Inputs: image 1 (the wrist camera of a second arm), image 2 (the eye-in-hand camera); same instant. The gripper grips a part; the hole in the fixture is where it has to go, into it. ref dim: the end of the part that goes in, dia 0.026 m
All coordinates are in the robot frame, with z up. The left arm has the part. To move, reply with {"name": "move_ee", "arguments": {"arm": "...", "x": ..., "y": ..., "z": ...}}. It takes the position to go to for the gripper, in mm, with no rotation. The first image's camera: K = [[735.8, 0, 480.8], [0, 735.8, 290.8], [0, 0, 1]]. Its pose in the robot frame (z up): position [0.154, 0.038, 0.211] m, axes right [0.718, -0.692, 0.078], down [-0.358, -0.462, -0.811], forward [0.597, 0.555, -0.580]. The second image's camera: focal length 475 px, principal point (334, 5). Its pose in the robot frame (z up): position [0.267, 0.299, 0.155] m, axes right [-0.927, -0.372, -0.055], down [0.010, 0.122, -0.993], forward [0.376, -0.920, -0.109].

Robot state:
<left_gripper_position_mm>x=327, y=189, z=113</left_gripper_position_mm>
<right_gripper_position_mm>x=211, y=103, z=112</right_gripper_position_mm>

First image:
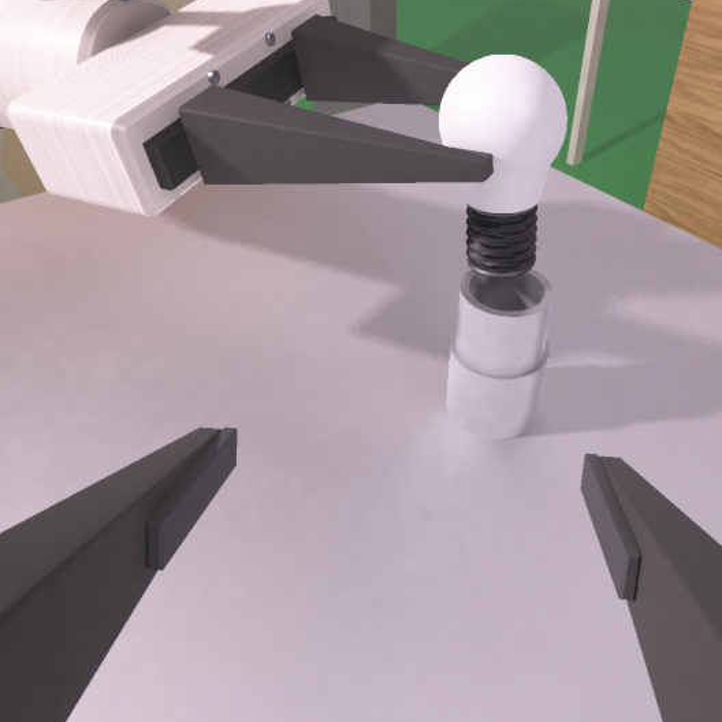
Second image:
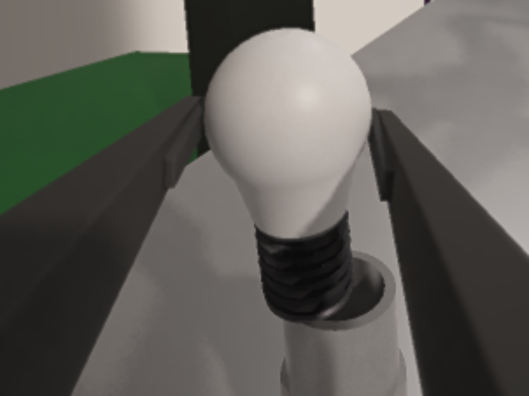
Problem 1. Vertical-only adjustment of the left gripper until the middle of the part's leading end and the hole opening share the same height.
{"name": "move_ee", "arguments": {"arm": "left", "x": 327, "y": 189, "z": 108}}
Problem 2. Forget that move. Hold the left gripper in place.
{"name": "move_ee", "arguments": {"arm": "left", "x": 327, "y": 189, "z": 113}}
